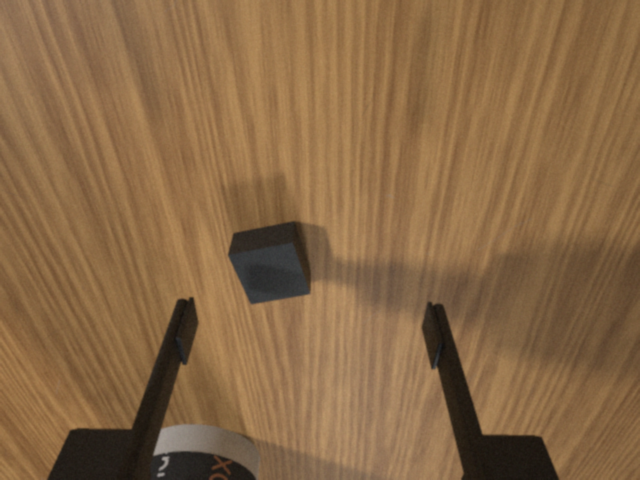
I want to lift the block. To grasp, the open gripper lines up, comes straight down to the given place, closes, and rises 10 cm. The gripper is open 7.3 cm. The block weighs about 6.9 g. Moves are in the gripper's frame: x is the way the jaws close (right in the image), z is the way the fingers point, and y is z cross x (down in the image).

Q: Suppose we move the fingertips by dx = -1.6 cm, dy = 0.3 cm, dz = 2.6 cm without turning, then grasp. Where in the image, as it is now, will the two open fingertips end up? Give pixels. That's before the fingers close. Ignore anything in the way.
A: (170, 264) and (368, 268)

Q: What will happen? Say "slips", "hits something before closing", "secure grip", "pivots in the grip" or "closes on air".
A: secure grip
